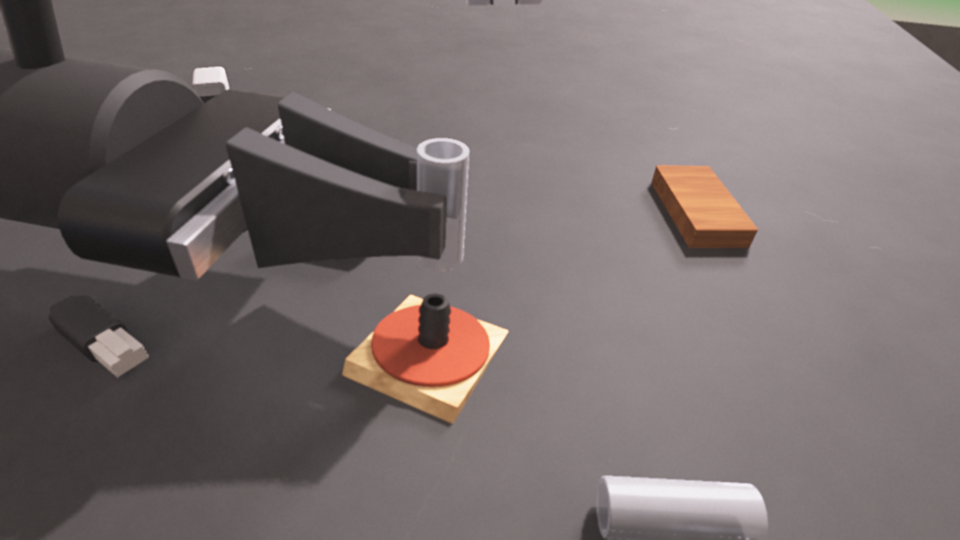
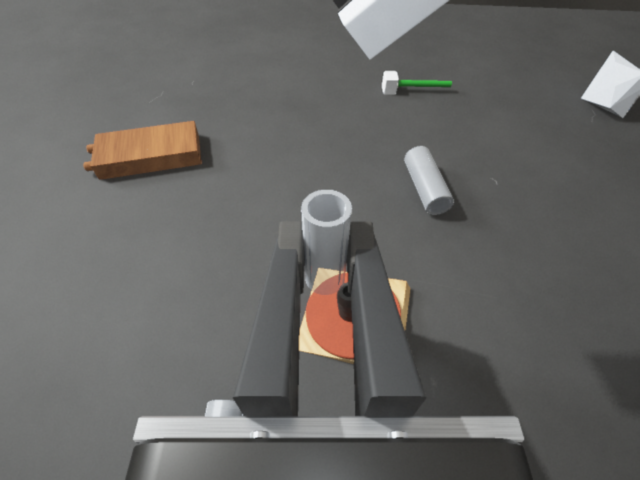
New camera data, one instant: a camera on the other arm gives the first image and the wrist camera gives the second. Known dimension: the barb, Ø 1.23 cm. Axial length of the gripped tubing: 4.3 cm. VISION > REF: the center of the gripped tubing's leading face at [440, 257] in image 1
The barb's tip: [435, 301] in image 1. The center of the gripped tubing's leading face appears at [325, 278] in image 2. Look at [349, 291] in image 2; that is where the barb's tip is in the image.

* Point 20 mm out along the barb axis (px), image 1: [438, 255]
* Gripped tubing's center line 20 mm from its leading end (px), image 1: [441, 211]
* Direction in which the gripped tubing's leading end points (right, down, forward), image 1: [-0.07, 0.77, 0.63]
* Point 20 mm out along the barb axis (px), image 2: [347, 265]
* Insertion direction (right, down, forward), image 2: [0.10, 0.62, 0.78]
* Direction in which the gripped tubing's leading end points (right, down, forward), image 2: [0.00, 0.62, 0.79]
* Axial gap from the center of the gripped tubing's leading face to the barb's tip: 13.3 mm
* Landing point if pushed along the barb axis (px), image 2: [327, 294]
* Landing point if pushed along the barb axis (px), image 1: [439, 286]

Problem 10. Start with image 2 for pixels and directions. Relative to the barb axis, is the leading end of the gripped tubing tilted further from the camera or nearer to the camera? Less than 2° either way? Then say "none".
none

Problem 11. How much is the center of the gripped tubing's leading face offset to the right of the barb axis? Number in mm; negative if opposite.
-9.7

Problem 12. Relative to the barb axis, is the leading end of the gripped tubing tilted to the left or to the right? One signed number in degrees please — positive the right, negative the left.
-5.8

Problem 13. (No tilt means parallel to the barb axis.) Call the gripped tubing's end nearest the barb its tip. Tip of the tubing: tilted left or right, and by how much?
Left by 5.8°

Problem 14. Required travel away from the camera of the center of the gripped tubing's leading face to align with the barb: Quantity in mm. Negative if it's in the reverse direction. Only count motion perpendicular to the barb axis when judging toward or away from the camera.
0.4
